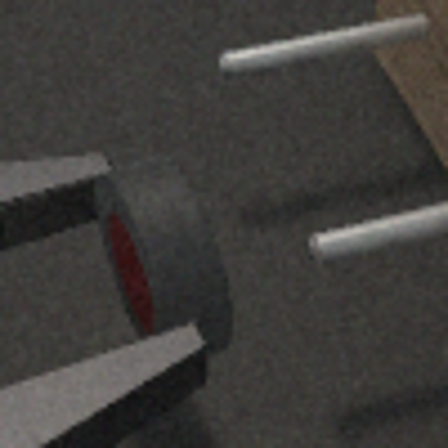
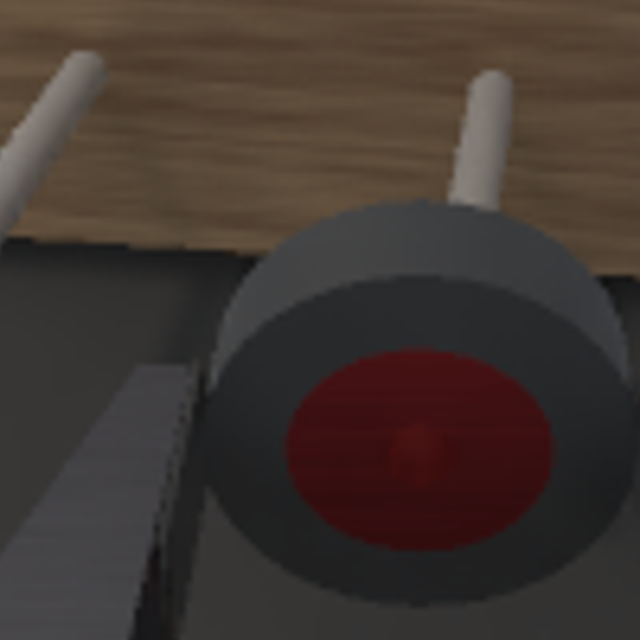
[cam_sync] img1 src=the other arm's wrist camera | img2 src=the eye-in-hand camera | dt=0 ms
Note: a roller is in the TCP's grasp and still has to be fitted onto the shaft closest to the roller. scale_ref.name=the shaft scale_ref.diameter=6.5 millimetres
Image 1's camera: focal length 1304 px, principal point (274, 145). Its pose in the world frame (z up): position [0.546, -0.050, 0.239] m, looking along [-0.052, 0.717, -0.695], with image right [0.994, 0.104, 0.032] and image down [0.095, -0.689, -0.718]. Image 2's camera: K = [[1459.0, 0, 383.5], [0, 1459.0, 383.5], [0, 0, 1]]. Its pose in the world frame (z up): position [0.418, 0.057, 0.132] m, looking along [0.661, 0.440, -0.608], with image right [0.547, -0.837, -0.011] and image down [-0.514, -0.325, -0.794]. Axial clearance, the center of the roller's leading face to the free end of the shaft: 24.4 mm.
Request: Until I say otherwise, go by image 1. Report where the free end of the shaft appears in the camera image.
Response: (309, 252)

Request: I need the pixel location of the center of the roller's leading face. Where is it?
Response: (193, 251)

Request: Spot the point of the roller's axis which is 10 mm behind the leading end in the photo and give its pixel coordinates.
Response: (146, 267)

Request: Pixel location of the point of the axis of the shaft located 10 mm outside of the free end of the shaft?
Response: (263, 263)

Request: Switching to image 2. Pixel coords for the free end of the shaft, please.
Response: (458, 293)

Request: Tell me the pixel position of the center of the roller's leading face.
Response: (420, 370)

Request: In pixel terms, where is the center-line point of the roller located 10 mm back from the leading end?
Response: (419, 435)

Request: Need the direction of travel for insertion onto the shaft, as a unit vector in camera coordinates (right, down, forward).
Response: [0.14, -0.60, 0.79]

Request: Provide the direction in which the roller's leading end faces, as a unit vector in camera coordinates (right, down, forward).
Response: [0.03, -0.62, 0.78]

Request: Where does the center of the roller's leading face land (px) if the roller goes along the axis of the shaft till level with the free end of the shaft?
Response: (445, 242)

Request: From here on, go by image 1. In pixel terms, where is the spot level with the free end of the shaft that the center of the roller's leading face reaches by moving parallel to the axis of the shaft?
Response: (308, 224)

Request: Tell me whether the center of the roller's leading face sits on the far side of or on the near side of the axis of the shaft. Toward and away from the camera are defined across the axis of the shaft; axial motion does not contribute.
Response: near side

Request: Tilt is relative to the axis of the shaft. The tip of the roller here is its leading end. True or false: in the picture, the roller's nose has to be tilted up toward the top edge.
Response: False

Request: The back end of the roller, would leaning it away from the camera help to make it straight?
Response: Yes

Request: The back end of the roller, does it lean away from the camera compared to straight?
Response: No
